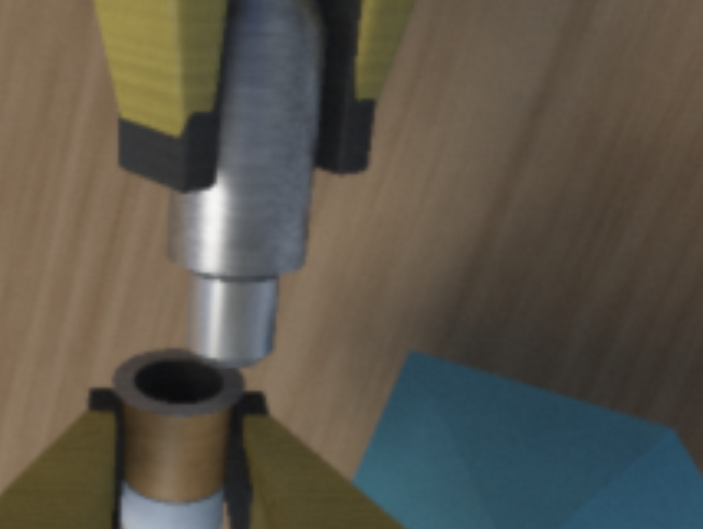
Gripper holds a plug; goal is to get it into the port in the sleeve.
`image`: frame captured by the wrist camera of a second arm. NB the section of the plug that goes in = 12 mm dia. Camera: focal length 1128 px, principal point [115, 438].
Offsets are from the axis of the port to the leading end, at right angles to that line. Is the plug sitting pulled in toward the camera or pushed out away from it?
Pushed out away from the camera, 2.5 mm.
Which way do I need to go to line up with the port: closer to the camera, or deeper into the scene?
Closer to the camera.
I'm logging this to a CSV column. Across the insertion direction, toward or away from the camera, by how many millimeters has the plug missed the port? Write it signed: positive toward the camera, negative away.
-2.5
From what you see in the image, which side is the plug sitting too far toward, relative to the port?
The right
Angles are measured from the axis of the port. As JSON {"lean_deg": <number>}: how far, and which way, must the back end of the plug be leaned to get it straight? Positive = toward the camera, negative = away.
{"lean_deg": 10.1}
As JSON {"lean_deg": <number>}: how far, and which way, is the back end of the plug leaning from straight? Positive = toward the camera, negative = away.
{"lean_deg": -10.1}
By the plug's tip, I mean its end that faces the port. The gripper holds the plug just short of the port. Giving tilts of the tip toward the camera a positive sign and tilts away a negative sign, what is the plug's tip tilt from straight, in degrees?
+10.1°
